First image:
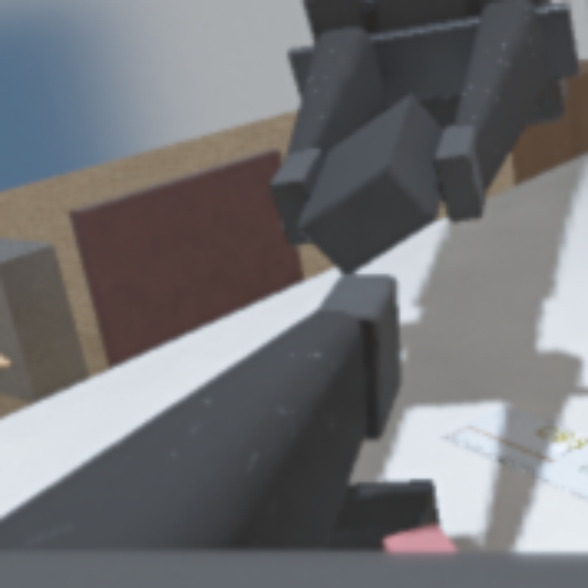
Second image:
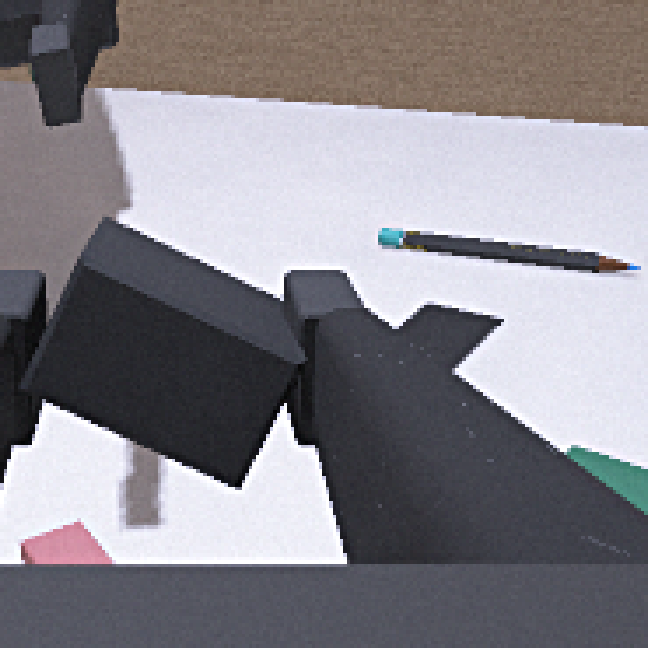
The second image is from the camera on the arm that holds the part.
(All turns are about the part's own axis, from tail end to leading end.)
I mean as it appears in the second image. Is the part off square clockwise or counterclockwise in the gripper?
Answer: clockwise
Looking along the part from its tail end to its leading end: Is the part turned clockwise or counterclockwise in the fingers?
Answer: clockwise
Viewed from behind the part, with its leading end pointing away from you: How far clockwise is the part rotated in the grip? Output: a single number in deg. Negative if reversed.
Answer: 25.4
